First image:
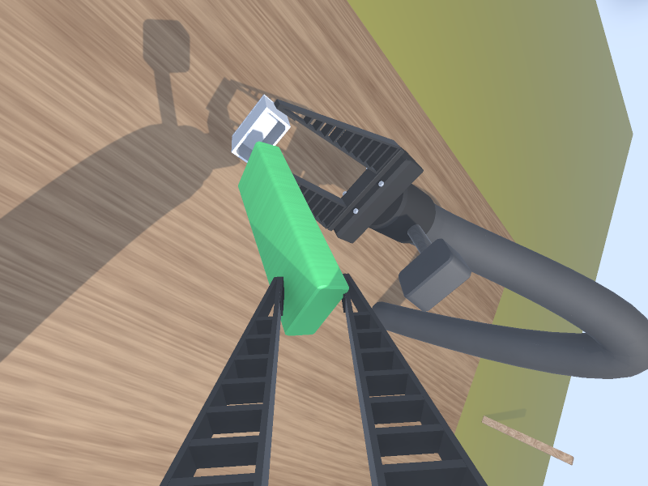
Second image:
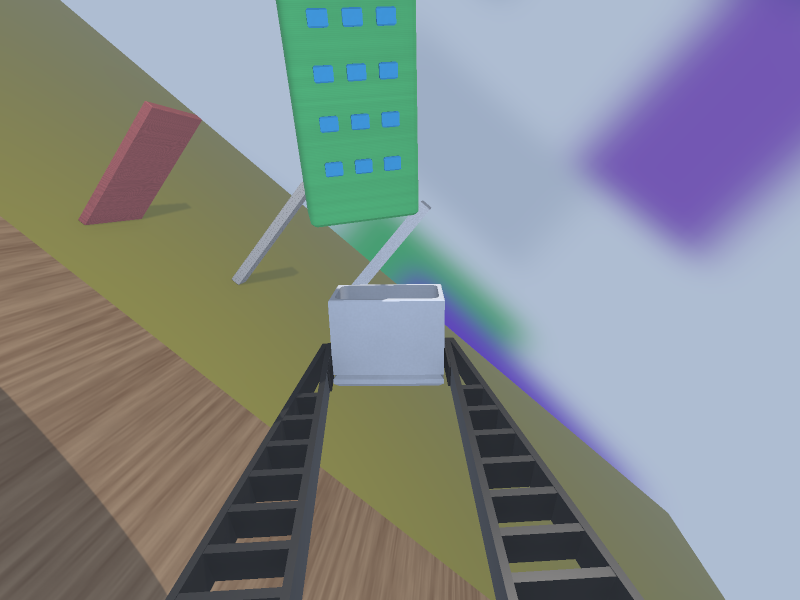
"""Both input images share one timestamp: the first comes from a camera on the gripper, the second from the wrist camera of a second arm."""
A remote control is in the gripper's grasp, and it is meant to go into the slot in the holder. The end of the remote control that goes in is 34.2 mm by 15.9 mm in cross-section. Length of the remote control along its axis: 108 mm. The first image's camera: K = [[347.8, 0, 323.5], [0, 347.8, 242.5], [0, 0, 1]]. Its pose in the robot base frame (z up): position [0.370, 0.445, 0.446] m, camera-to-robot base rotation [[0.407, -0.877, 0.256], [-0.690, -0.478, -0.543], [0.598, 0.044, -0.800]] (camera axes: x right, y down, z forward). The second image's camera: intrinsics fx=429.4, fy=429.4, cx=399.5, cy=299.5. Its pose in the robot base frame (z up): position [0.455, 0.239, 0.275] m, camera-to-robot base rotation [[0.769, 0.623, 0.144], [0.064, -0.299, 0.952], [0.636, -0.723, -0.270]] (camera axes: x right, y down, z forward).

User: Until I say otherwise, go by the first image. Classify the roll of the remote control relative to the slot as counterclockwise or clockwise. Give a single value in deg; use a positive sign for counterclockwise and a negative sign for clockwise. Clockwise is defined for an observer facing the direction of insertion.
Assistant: 16.7
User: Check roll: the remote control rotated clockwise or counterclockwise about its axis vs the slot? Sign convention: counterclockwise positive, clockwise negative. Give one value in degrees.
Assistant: 16.7
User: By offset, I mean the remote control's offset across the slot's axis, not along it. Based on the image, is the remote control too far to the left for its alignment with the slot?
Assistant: Yes
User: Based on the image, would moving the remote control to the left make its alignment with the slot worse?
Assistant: Yes
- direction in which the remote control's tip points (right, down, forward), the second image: [0.04, 0.86, 0.52]
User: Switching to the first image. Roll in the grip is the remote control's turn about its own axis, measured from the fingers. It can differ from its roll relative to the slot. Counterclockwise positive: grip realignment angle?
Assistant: +29.6°
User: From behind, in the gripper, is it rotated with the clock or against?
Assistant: with
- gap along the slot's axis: 27 mm
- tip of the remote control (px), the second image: [362, 213]
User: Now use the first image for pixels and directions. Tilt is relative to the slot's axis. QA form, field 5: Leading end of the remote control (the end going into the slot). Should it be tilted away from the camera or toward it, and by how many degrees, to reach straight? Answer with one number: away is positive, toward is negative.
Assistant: 9.9°
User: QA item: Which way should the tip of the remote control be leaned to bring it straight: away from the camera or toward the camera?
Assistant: The tip should be leaned 9.9° away from the camera.
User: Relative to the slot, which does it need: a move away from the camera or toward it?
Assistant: toward
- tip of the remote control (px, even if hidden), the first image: [258, 167]
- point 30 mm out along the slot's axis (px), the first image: [263, 158]
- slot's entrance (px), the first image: [260, 139]
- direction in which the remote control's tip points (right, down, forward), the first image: [-0.35, -0.70, 0.62]
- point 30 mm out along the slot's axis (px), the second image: [385, 203]
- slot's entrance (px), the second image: [387, 291]
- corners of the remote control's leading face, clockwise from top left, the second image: [310, 213], [404, 201], [416, 214], [315, 227]
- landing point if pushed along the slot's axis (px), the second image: [366, 293]
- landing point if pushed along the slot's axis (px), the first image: [256, 149]
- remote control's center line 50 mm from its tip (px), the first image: [280, 221]
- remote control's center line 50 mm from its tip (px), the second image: [347, 32]
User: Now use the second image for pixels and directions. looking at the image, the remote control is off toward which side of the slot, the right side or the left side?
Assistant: the left side
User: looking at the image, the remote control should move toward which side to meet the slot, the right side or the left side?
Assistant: the right side
